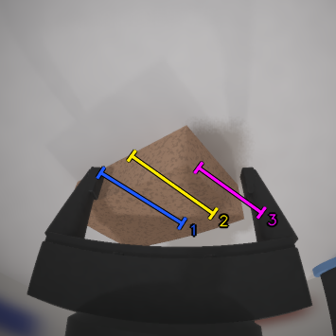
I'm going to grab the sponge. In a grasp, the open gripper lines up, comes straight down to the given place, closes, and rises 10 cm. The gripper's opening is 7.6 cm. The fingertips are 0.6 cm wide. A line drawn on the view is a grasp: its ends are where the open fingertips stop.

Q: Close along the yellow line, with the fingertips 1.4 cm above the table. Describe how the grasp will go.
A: It's held firmly, and lifts cleanly.
